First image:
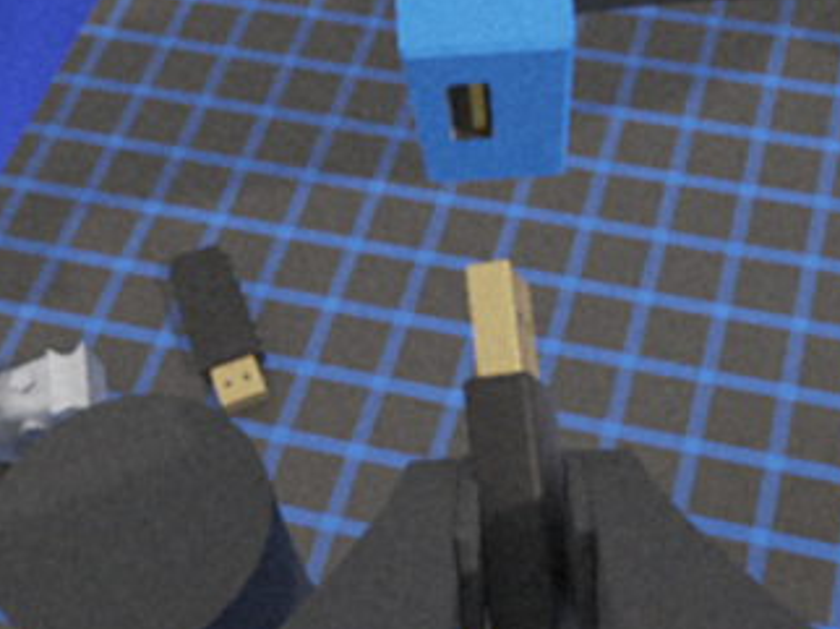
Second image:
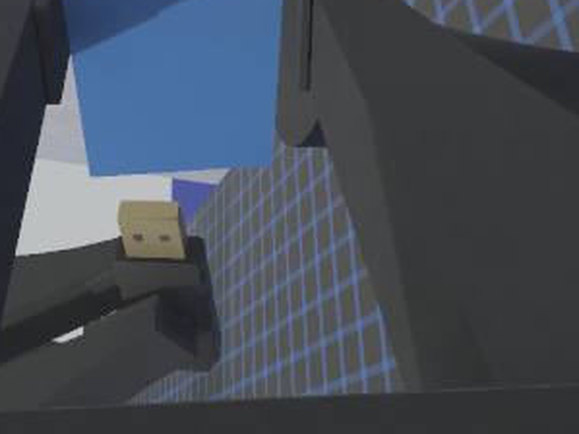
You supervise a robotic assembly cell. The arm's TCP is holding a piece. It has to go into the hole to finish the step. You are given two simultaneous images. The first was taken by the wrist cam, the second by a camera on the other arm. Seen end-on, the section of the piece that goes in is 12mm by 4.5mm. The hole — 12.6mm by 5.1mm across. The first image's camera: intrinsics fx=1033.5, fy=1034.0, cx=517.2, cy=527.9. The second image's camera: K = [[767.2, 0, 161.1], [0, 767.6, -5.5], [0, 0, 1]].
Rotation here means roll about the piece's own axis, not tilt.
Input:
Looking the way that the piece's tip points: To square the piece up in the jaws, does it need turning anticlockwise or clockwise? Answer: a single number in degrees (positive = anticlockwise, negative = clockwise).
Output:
-10

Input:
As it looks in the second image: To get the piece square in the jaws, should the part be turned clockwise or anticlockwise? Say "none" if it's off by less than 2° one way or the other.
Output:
anticlockwise

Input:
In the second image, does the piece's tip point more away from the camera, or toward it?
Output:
toward
